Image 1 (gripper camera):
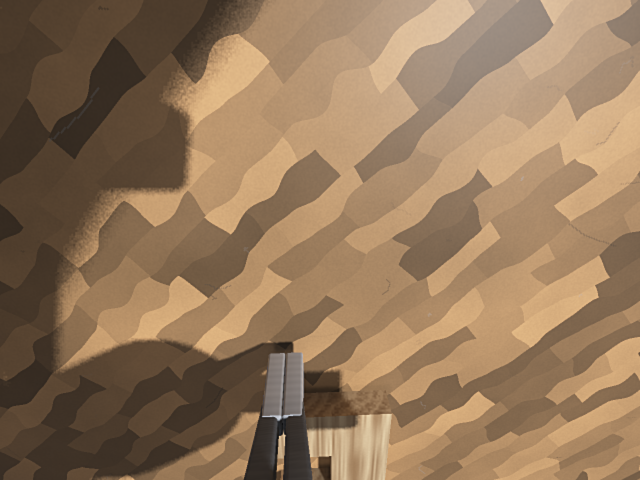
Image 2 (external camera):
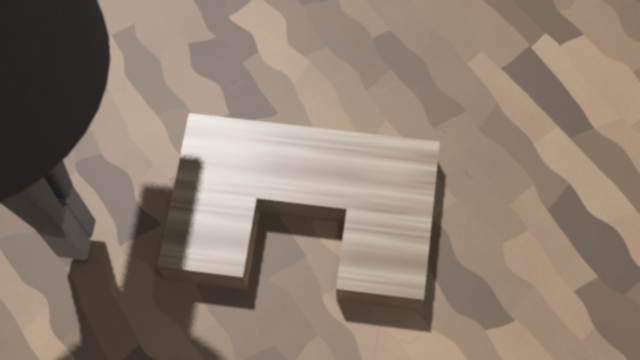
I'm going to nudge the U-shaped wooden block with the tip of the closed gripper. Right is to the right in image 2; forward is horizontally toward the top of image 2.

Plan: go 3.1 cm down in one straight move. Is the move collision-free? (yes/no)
no
